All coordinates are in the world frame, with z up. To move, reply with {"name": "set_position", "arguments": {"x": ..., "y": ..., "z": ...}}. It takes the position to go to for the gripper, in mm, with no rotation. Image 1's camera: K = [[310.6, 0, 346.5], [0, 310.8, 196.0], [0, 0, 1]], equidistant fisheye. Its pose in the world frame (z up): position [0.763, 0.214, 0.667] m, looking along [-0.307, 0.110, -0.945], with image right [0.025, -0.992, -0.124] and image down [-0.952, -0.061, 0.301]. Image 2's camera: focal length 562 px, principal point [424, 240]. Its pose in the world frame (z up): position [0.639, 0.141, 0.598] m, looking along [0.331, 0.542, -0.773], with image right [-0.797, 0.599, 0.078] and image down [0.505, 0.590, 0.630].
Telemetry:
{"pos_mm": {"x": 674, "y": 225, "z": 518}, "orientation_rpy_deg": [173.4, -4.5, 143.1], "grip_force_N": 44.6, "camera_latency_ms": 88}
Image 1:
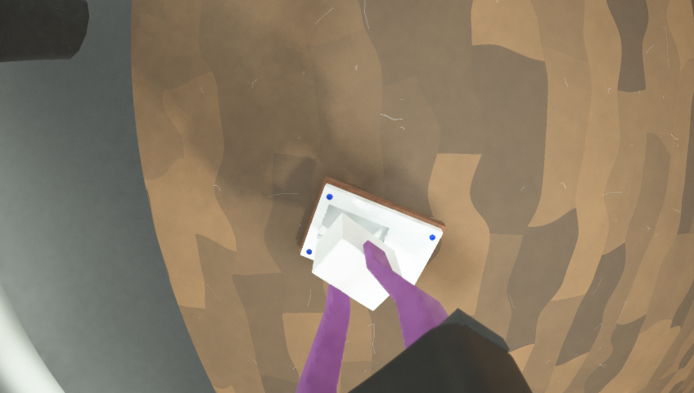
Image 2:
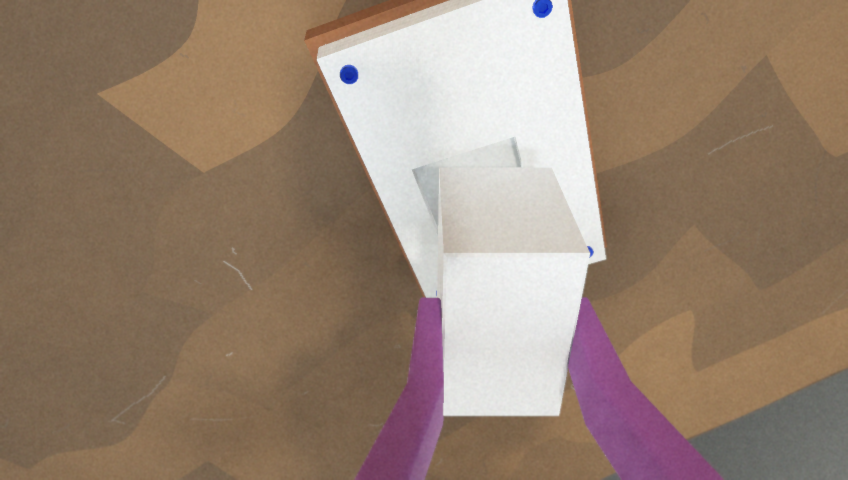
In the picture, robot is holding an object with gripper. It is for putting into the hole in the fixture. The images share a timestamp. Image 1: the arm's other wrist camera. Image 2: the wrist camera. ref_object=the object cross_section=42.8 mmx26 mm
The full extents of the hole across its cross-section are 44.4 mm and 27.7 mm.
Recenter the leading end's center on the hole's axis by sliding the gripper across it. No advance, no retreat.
{"name": "set_position", "arguments": {"x": 675, "y": 229, "z": 518}}
